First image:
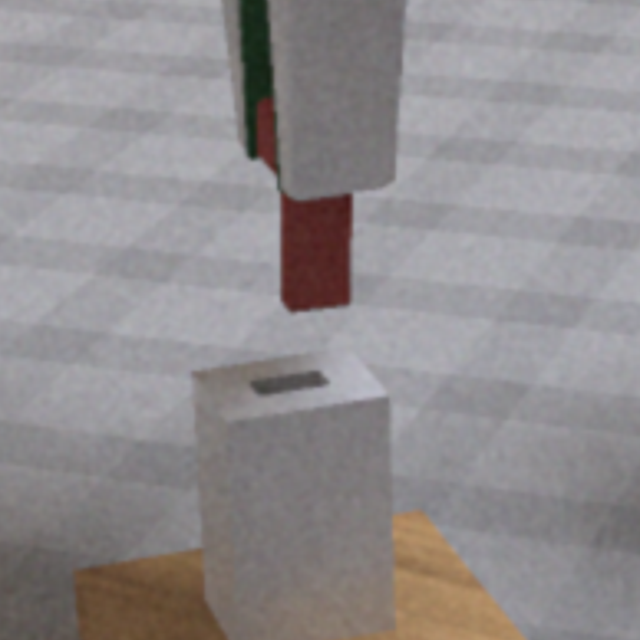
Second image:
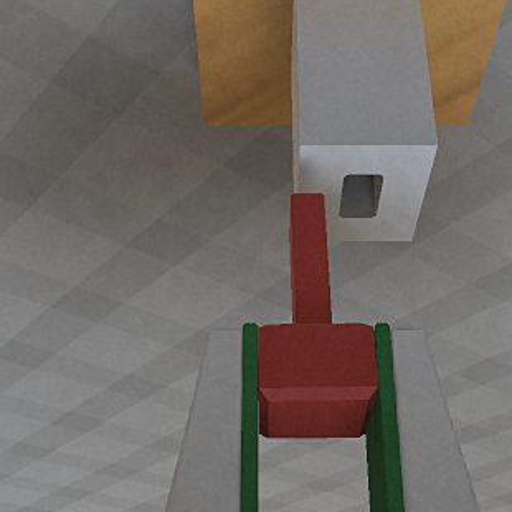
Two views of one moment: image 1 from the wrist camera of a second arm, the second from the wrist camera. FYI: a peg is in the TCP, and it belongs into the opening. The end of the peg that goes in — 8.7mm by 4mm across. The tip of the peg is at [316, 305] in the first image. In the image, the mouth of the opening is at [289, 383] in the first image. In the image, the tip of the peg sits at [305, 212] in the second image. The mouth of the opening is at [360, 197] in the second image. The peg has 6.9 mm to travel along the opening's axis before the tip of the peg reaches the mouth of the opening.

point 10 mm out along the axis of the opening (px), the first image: [286, 312]
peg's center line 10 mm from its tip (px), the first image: [316, 234]
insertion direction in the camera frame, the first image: [0.05, 0.90, 0.42]
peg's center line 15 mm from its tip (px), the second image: [311, 318]
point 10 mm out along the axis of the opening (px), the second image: [364, 260]
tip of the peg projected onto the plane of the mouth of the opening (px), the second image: [304, 167]
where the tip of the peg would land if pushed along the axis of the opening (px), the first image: [318, 353]

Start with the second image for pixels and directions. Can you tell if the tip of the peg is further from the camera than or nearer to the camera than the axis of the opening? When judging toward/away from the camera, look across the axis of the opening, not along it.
nearer

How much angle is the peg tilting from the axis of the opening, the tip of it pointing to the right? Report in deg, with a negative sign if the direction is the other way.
-1

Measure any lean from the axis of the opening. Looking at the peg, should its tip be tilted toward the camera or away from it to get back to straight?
toward

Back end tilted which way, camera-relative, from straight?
Toward the camera.
